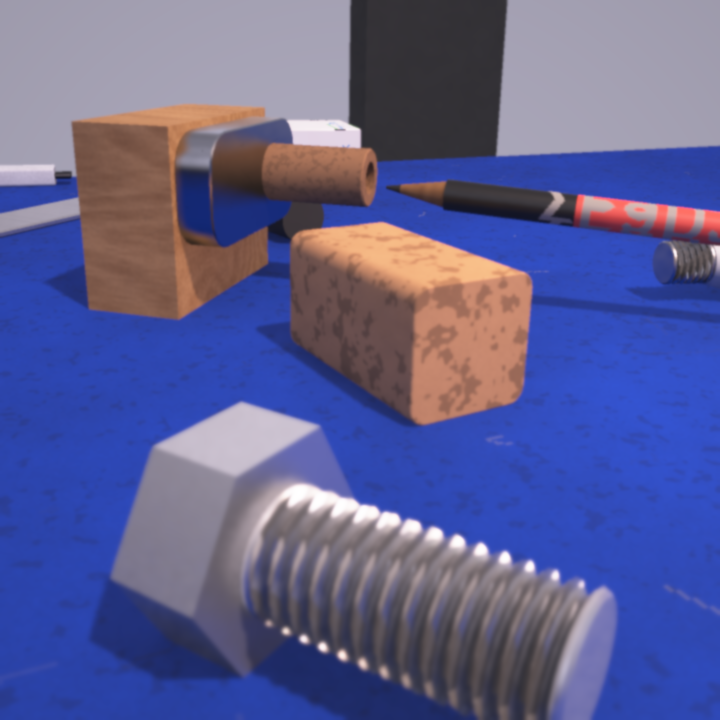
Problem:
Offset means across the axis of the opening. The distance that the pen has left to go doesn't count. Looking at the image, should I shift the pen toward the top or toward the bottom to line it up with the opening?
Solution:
Shift it toward the top of the image.
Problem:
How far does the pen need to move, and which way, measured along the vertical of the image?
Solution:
2 mm toward the top
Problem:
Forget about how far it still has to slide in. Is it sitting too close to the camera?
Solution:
Yes
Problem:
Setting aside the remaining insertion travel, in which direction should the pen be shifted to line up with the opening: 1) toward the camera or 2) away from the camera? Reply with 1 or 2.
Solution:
2
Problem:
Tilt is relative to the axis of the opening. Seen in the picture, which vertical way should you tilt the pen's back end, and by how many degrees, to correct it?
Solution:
Up, 3°
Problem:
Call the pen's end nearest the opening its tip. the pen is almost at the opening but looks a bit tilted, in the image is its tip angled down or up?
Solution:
its tip is angled up.
